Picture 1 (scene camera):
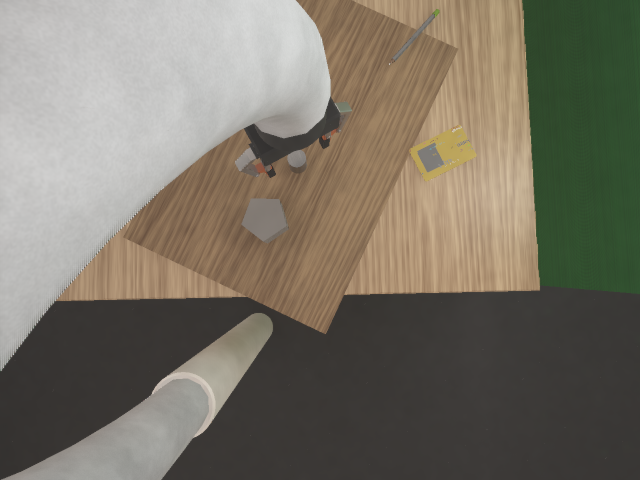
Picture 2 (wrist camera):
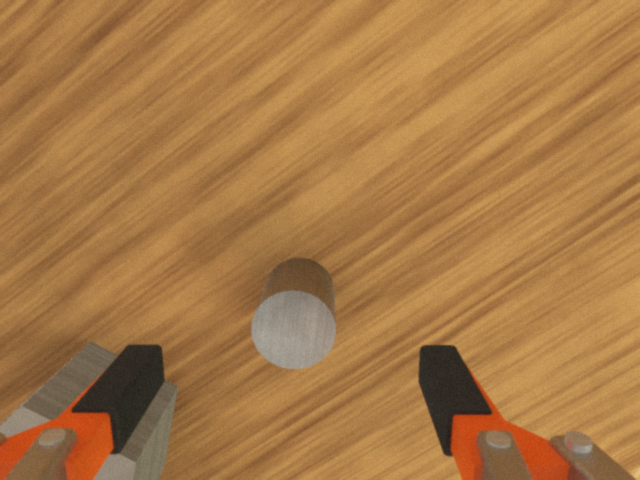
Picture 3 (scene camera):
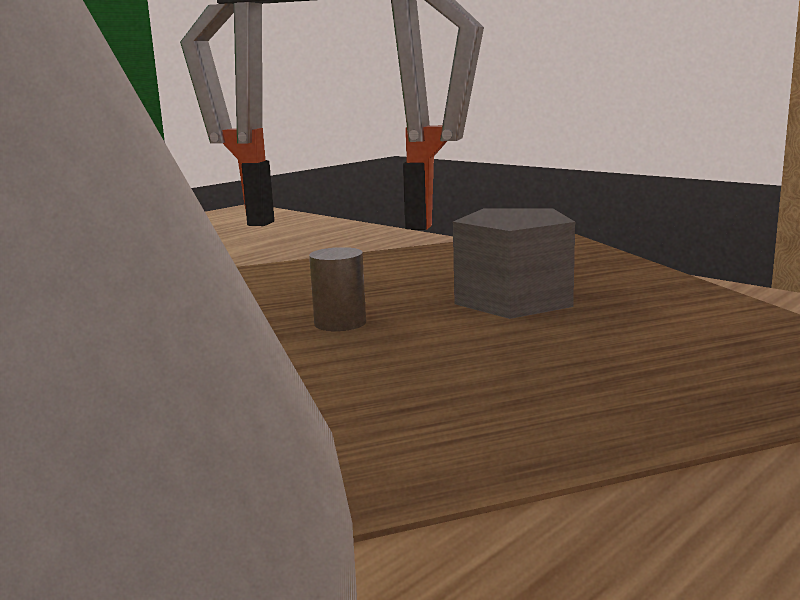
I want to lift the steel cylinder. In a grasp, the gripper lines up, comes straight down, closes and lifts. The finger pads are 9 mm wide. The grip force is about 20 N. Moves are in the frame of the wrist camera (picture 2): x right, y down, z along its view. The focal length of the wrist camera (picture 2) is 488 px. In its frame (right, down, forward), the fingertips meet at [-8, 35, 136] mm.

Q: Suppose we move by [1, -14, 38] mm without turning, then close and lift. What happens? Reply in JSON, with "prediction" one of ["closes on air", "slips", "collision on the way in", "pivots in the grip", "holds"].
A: {"prediction": "holds"}

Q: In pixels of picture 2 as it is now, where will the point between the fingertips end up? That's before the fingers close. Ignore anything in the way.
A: [298, 298]

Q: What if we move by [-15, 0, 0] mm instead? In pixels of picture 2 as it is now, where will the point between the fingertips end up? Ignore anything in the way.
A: [237, 364]

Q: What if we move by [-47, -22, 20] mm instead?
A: [148, 279]

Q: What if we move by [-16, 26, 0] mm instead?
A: [233, 458]
